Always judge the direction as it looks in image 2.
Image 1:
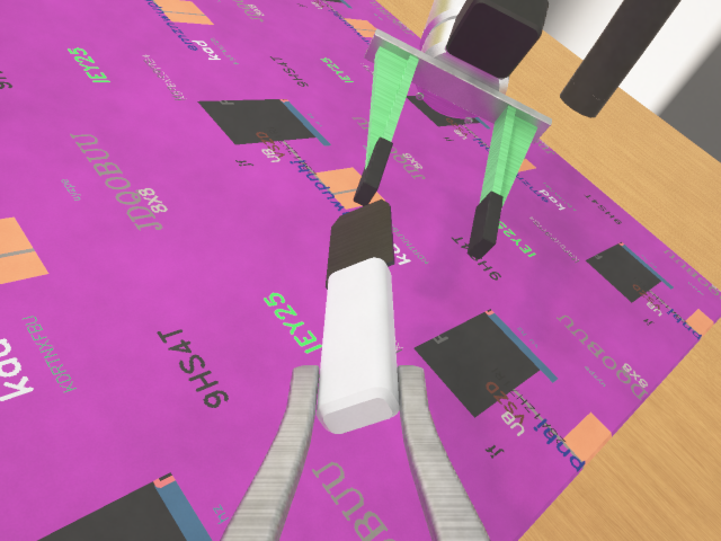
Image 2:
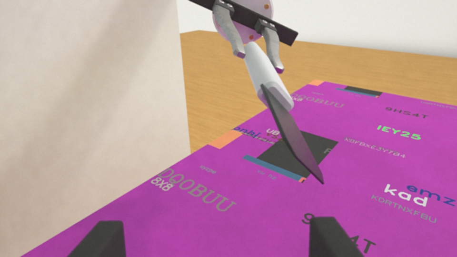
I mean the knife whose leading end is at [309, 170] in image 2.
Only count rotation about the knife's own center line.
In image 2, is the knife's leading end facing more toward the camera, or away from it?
Toward
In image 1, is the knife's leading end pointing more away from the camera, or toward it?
Away
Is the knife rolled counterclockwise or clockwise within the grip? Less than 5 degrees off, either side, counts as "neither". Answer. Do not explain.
Clockwise
